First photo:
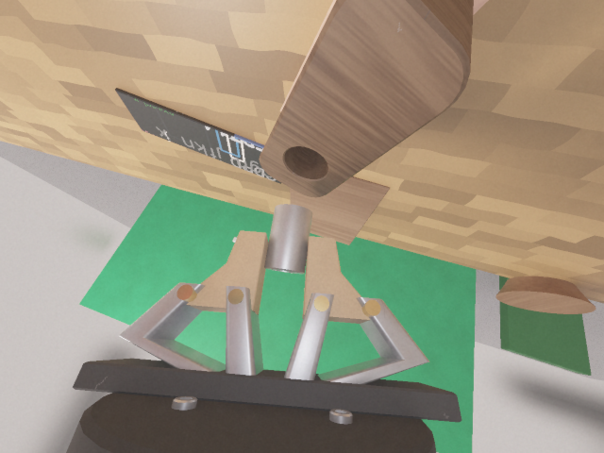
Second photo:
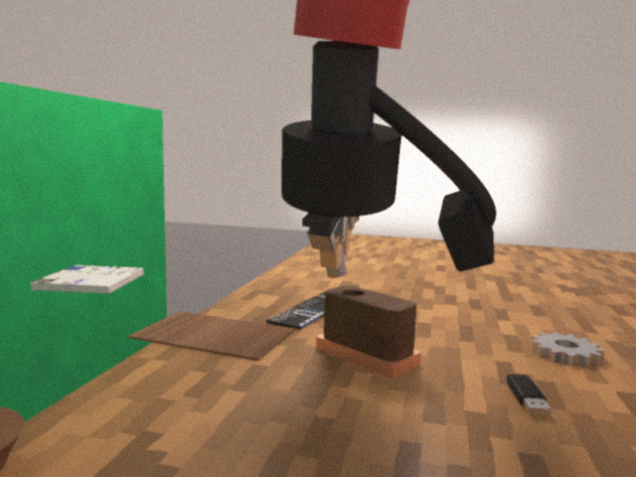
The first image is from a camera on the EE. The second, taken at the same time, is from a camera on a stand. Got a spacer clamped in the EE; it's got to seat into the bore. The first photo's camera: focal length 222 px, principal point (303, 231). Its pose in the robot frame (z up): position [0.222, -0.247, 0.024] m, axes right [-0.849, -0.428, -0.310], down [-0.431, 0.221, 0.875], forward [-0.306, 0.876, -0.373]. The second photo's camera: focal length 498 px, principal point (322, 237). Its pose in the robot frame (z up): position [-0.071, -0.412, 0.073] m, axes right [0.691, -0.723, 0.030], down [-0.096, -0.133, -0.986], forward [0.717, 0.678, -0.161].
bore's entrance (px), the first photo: (305, 165)
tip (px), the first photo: (293, 211)
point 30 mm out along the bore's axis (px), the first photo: (276, 238)
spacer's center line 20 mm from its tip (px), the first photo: (285, 261)
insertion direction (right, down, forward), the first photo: [0.31, -0.87, 0.37]
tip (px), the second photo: (337, 274)
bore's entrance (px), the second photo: (353, 292)
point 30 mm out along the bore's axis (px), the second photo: (354, 253)
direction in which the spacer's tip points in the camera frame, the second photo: [0.18, 0.95, 0.27]
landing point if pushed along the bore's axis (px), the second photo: (336, 290)
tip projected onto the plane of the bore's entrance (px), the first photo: (303, 185)
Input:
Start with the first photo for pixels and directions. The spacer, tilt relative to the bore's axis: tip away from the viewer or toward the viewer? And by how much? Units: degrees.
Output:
toward, 7°
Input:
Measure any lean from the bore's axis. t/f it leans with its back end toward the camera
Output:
false
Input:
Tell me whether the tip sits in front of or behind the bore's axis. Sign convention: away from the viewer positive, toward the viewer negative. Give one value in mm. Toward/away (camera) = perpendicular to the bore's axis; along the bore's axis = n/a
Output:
13
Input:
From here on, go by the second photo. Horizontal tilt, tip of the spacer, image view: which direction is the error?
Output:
Right
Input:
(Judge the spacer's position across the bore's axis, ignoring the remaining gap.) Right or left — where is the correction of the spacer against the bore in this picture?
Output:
Right
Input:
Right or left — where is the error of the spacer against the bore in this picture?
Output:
Left
